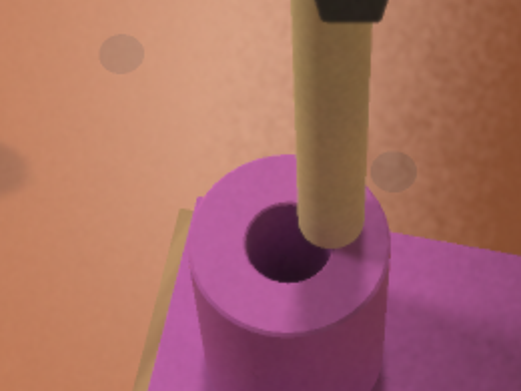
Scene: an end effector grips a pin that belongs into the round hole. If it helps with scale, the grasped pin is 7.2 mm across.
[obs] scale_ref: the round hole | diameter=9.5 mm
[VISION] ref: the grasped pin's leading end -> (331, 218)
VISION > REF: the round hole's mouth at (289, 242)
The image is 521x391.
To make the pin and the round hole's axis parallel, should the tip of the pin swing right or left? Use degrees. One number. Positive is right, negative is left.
0
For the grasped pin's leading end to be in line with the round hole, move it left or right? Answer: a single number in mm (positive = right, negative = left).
-4.6
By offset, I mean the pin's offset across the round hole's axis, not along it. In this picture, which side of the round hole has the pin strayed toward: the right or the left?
It has strayed toward the right.
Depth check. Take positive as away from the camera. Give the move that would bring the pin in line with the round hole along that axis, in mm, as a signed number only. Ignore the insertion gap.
-2.7
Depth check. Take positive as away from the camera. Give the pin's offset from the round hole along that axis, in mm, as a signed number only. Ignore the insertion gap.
+2.7
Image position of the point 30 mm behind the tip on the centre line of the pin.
(331, 52)
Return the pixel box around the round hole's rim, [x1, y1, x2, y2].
[245, 203, 332, 282]
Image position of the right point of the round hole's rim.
(332, 241)
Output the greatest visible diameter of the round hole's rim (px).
87 px
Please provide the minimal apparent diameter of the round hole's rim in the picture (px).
78 px
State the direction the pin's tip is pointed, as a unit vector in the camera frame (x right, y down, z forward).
[0.00, 0.27, 0.96]
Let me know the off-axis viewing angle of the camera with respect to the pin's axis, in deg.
29 deg
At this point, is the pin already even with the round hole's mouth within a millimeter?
yes
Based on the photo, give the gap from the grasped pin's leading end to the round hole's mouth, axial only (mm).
0.1 mm
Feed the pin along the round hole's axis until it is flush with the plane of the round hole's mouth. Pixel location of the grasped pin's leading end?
(331, 219)
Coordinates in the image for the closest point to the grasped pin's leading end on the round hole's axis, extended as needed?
(289, 242)
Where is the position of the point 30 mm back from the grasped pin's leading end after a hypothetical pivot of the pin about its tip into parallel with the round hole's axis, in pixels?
(331, 52)
